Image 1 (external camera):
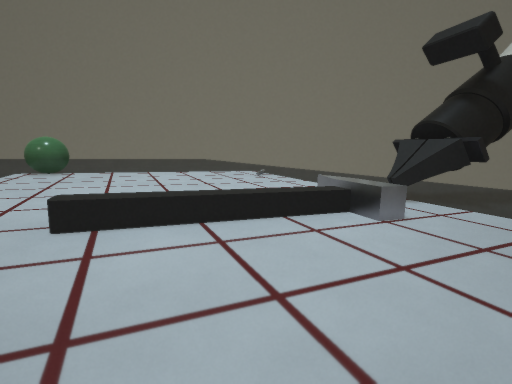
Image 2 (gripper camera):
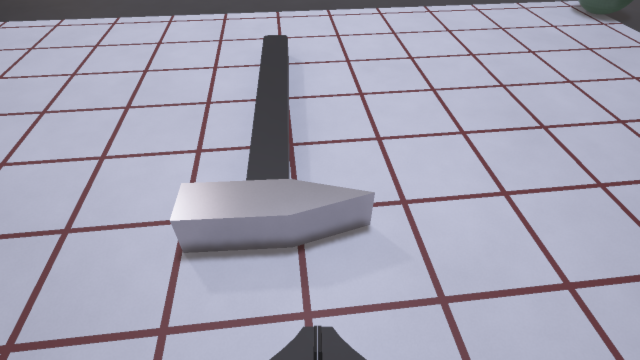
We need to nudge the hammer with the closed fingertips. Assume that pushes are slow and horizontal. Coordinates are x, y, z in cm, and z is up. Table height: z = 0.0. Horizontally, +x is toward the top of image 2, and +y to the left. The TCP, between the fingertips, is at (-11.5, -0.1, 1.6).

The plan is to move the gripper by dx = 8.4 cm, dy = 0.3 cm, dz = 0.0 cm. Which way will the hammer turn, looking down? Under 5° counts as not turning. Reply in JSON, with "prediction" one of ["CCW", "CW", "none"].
{"prediction": "CCW"}

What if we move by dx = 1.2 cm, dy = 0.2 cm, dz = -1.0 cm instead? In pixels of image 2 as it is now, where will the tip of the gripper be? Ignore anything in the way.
(312, 324)

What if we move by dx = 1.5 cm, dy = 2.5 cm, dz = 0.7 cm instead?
(247, 293)
